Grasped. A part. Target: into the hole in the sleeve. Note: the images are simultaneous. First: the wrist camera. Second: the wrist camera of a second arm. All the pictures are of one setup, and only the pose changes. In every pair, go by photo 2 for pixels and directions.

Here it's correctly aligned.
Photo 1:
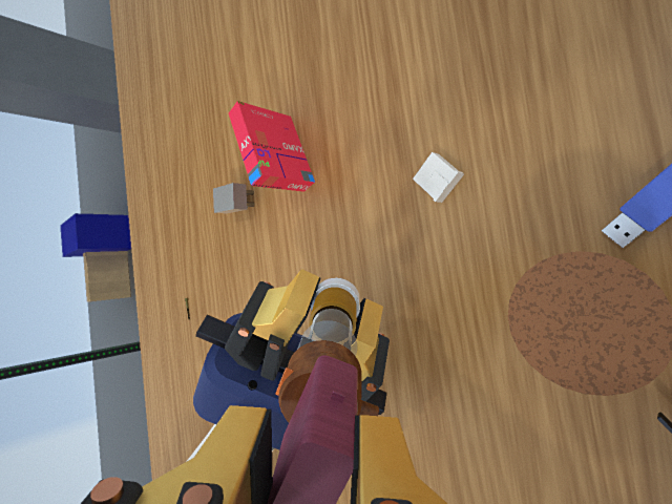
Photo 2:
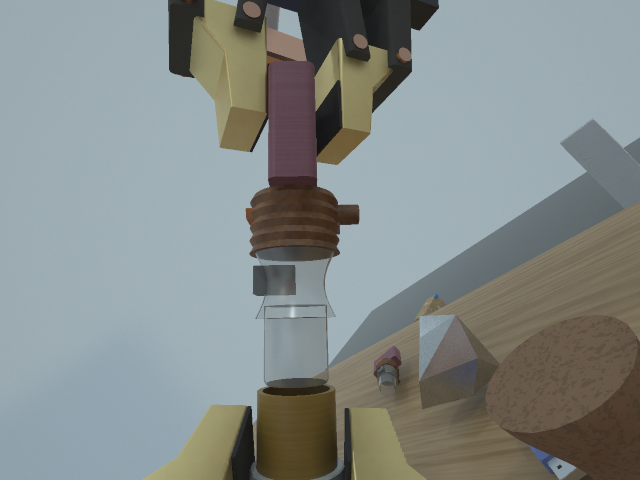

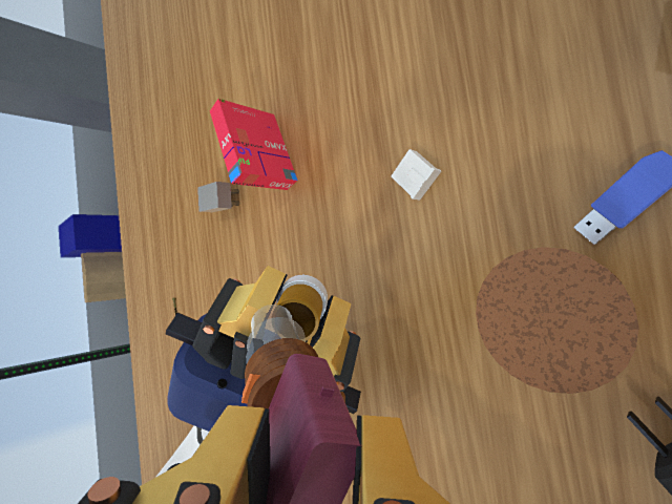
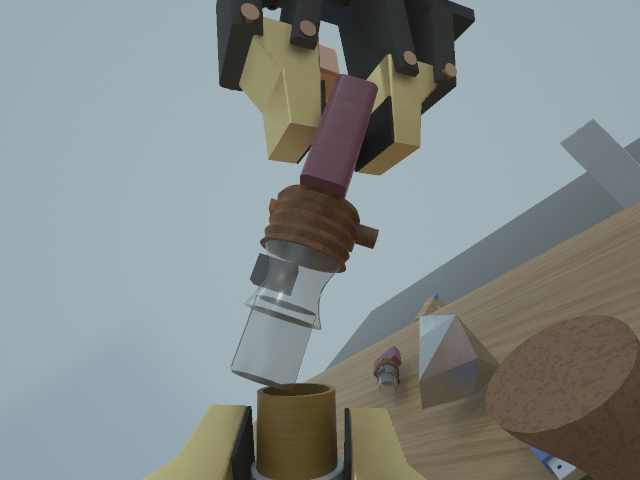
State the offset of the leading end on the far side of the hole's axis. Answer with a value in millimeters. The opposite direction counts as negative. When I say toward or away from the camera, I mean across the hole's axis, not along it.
-1.8

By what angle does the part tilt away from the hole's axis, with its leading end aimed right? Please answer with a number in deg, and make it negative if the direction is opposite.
-19

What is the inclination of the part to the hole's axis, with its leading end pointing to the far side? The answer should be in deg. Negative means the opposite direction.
-3

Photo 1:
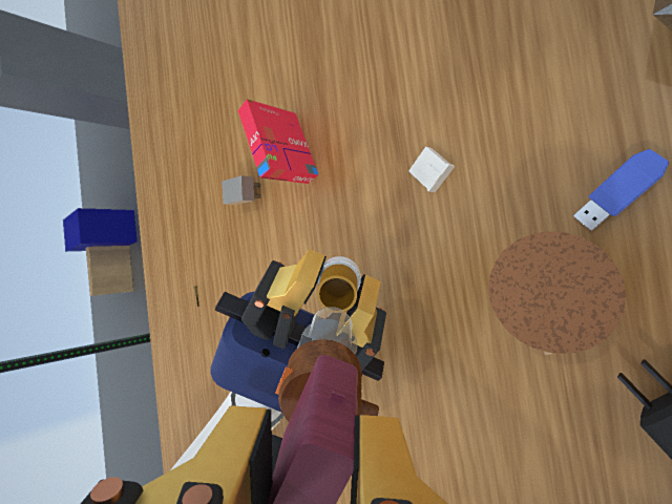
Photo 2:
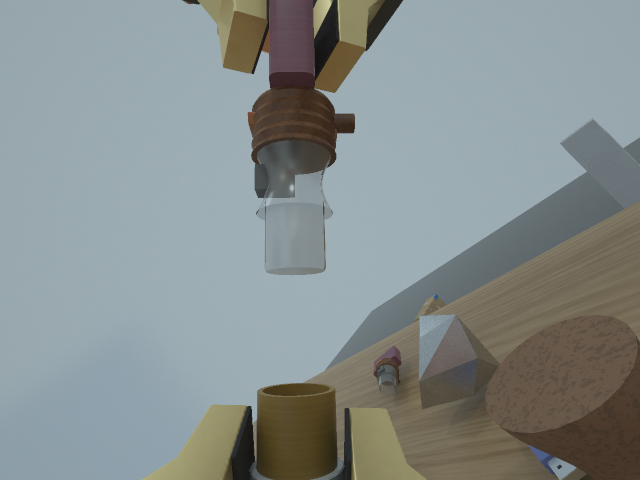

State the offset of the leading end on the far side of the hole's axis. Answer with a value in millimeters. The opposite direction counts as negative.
-0.1

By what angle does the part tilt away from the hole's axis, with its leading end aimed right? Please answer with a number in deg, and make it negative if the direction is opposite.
0

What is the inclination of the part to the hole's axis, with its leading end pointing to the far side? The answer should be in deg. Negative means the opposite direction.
0

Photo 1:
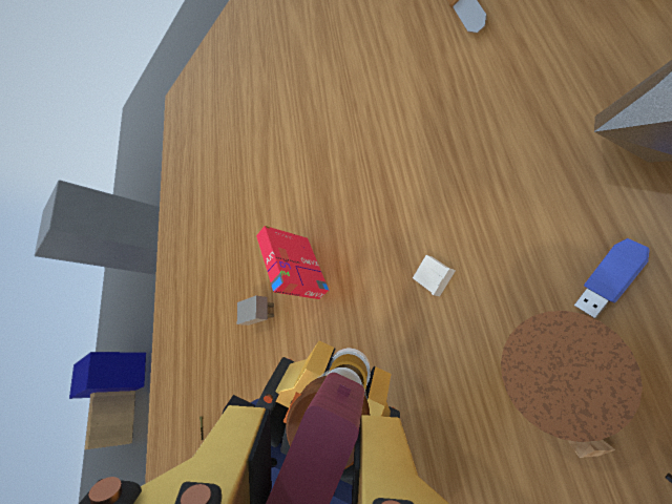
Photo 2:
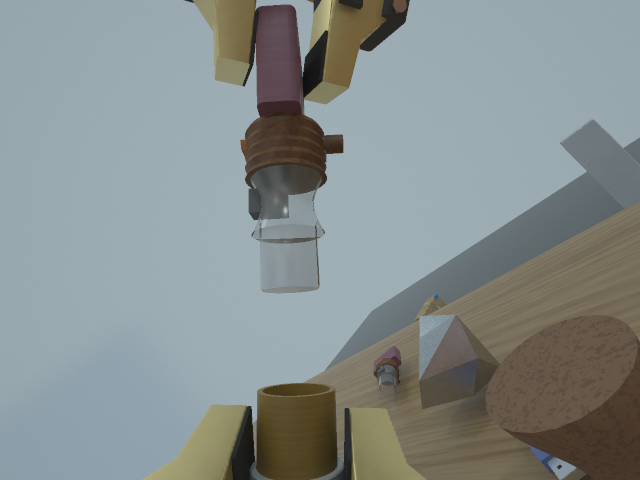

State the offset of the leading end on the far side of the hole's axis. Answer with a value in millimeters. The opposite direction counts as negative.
+4.7

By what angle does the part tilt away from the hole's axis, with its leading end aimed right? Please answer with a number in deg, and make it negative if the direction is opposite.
+2

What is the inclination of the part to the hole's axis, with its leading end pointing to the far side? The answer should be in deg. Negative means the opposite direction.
-2

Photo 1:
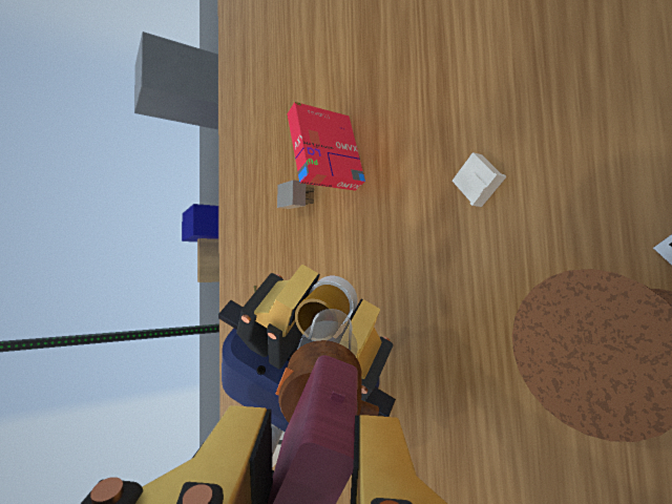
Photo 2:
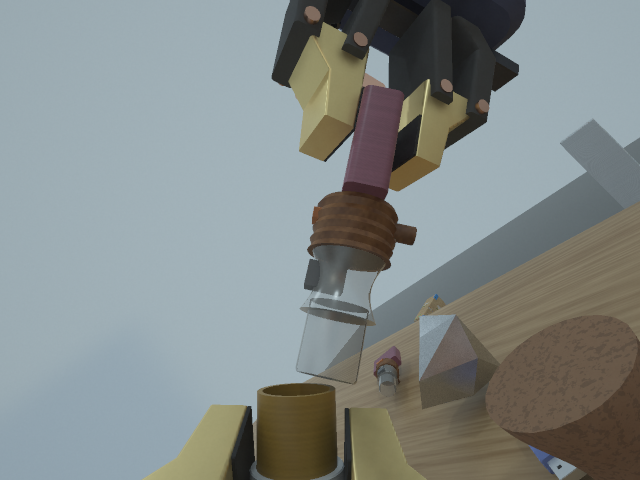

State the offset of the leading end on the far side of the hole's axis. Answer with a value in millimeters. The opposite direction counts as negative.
+2.6

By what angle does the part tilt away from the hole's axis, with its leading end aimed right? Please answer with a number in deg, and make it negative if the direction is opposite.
-14

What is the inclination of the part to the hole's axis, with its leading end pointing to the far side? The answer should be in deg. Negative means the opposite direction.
-6
